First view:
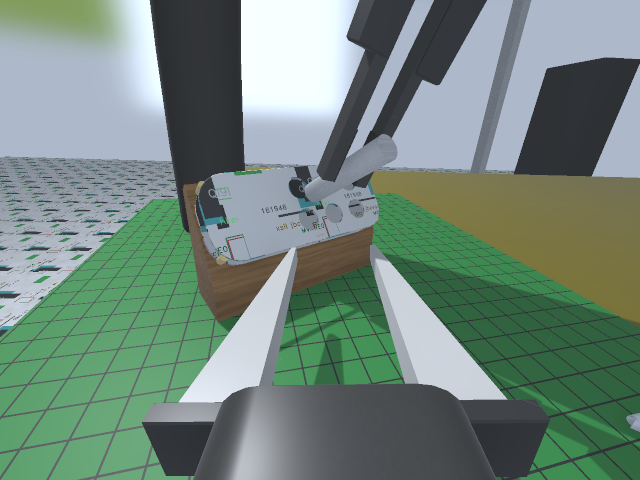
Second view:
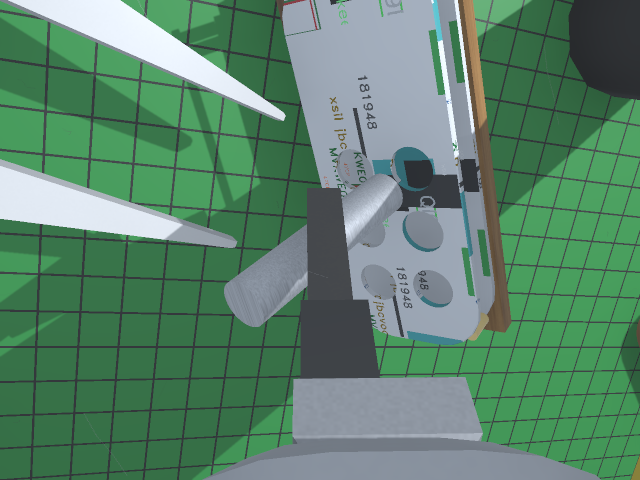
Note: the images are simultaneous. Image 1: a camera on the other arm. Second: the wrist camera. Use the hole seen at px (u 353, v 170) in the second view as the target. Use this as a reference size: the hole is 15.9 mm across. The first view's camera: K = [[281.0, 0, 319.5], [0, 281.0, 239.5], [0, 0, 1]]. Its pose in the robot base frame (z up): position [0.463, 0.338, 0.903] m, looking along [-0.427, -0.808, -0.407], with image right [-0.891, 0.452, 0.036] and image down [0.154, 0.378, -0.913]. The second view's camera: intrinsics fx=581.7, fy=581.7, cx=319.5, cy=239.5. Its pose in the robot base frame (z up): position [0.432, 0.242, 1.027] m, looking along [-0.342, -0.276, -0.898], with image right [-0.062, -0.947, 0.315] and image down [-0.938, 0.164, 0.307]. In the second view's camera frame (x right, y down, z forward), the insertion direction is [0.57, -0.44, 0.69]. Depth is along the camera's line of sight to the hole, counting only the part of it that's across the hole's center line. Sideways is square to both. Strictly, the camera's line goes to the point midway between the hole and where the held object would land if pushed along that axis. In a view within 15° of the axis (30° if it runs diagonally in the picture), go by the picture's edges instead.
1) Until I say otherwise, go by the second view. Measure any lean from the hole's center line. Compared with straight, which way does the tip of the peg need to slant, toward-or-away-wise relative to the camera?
Away from the camera

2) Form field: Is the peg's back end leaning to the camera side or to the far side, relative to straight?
The back end leans 4° to the far side.

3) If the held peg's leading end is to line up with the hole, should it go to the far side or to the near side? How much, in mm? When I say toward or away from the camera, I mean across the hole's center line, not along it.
far side, 11 mm

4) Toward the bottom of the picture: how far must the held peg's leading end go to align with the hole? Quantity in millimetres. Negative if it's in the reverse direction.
-13

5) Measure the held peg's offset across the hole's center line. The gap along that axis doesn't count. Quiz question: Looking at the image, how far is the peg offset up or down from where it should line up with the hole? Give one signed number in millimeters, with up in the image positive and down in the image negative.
-13 mm
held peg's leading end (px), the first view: [313, 192]
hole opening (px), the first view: [308, 218]
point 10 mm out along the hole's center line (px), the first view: [316, 214]
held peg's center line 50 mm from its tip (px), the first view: [362, 162]
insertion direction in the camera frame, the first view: [-0.51, 0.25, 0.82]
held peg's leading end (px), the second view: [384, 193]
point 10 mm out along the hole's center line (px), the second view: [338, 180]
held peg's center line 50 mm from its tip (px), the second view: [289, 268]
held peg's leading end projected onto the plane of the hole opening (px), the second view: [395, 184]
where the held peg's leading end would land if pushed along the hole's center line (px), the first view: [308, 196]

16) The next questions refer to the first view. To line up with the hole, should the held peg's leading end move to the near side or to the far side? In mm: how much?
near side, 11 mm

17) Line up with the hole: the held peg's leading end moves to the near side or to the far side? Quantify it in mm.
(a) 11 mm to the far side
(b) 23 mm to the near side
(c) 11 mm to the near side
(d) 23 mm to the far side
c
